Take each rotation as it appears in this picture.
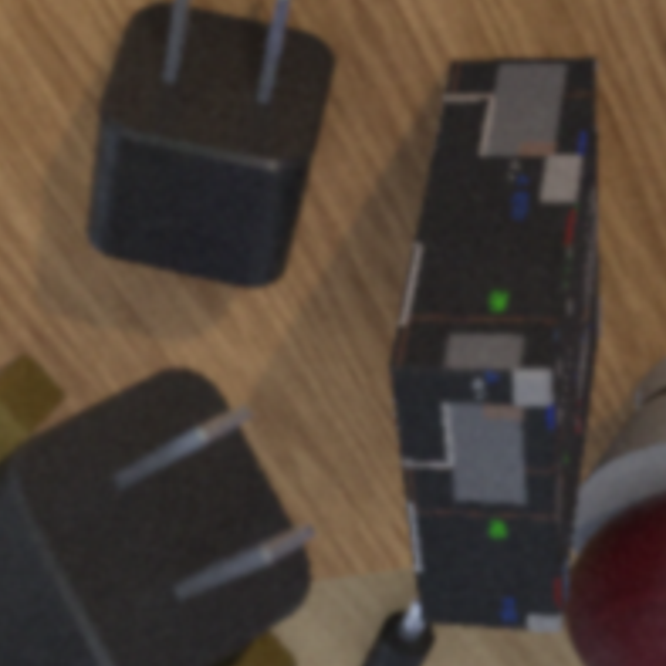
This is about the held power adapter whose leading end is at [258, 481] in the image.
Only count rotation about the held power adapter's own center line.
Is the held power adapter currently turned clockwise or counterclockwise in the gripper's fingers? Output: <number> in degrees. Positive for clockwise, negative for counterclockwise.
15
